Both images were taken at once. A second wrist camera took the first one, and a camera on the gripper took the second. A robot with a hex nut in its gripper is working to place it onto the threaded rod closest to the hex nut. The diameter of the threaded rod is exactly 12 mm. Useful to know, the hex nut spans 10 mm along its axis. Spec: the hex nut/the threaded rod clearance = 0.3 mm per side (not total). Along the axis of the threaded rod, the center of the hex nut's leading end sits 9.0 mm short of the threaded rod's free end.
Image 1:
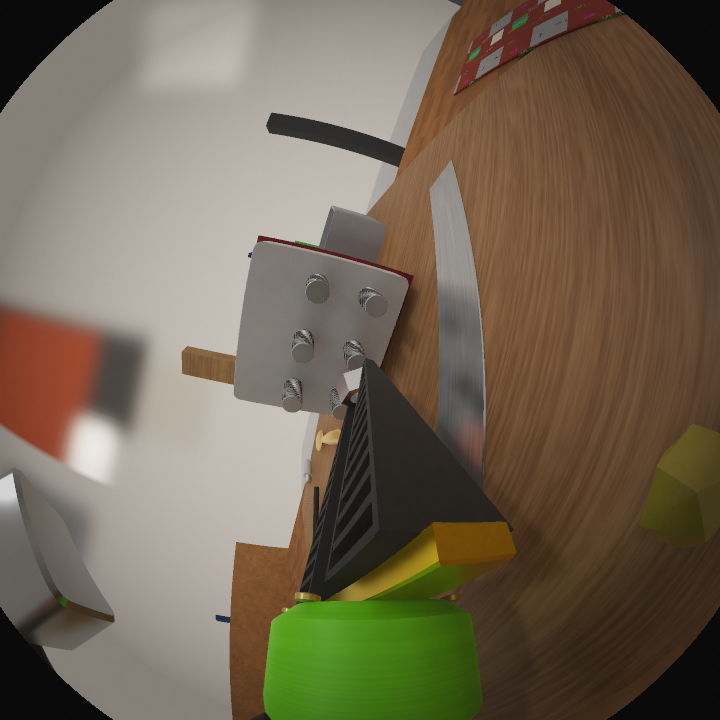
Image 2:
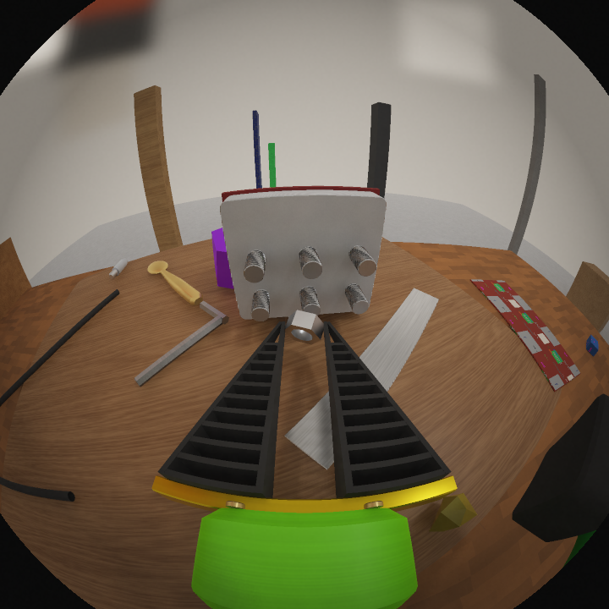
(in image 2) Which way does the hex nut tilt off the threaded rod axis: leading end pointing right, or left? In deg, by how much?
Right, 25°

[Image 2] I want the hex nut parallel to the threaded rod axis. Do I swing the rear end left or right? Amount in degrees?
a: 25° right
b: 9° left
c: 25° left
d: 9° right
a

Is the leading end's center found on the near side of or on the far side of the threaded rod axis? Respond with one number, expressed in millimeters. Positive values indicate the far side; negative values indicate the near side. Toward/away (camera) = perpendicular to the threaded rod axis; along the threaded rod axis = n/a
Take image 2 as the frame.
-1

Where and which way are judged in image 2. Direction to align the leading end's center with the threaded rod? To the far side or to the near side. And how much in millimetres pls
Far side, 1 mm

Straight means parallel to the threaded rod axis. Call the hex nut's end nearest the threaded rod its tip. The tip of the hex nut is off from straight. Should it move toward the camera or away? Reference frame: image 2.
away

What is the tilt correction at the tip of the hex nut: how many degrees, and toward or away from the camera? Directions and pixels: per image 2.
14° away from the camera
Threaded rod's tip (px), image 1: (357, 364)
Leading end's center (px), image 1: (356, 379)
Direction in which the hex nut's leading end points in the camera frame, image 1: [-0.31, -0.78, 0.55]
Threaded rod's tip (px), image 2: (311, 311)
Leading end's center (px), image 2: (306, 320)
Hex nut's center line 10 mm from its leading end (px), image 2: (302, 334)
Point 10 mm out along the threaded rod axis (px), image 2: (313, 322)
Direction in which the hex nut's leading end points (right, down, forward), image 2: [0.29, -0.79, 0.54]
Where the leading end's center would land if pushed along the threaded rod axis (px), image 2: (305, 310)
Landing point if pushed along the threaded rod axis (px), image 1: (353, 370)

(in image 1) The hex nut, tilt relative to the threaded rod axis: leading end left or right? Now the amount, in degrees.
Left, 2°

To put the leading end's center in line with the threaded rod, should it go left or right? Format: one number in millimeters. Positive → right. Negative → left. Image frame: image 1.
3

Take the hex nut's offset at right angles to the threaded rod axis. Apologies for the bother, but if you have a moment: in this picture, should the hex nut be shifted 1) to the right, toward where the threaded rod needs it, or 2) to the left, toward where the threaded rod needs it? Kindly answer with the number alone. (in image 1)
1
